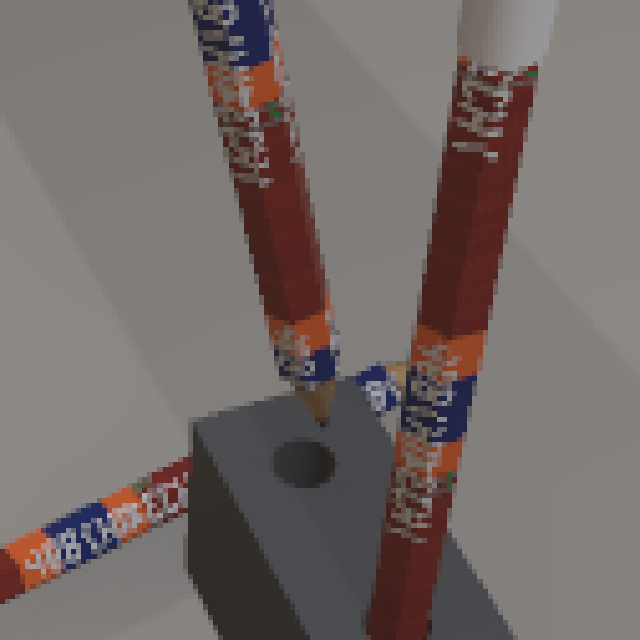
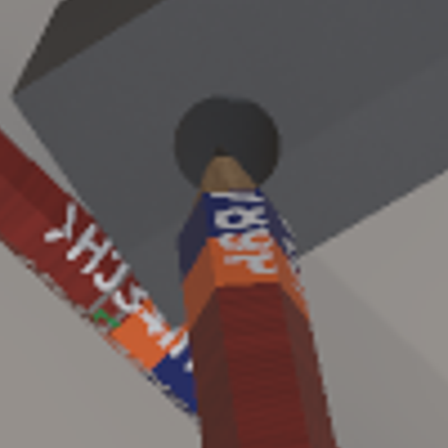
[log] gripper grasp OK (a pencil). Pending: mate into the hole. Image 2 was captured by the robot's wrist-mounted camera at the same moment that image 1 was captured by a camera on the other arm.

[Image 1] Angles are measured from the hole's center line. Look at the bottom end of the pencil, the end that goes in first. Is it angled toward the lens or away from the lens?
away

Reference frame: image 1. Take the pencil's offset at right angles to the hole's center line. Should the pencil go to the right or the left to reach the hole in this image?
The left

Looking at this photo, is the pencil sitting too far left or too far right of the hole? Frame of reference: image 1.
It's sitting too far right.

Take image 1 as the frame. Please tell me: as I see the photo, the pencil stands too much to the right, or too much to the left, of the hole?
Too much to the right

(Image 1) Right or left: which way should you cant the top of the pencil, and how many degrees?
Right, 12 degrees
